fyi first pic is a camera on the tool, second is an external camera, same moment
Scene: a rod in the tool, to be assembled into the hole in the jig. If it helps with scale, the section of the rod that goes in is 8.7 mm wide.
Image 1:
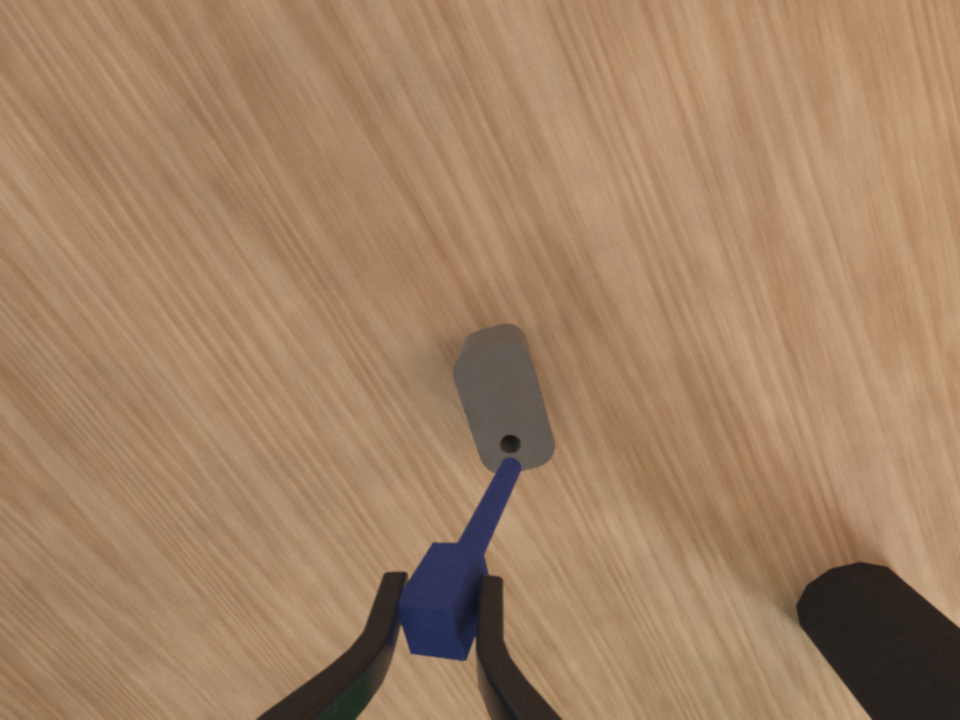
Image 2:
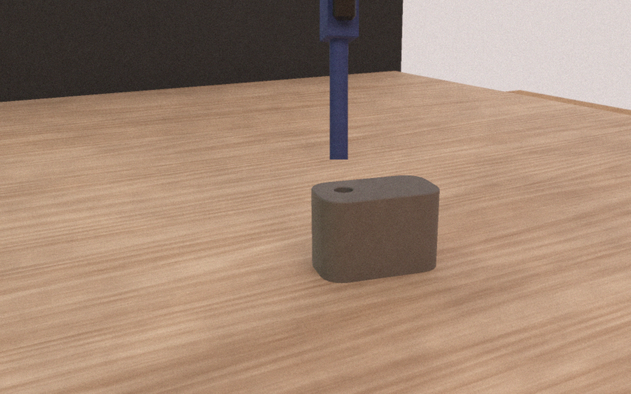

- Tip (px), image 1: [511, 466]
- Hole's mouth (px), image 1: [510, 444]
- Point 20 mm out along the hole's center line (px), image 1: [511, 468]
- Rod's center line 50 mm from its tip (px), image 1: [470, 550]
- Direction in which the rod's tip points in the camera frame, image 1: [0.31, -0.27, 0.91]
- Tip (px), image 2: [338, 159]
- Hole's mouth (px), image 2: [343, 189]
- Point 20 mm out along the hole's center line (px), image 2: [343, 148]
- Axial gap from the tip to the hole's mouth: 14.8 mm
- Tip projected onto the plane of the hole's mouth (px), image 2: [338, 189]
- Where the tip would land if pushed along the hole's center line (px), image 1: [510, 449]

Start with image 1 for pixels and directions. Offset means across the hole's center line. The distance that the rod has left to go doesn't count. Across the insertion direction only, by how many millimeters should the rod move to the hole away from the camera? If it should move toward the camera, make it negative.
-2.2 mm

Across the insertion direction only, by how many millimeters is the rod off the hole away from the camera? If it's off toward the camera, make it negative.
+2.2 mm

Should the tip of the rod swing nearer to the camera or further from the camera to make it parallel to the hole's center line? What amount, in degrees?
Nearer, 1.5°

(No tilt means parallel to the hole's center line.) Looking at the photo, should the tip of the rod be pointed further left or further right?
It should be pointed further left.

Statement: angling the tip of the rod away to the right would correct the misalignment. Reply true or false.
false
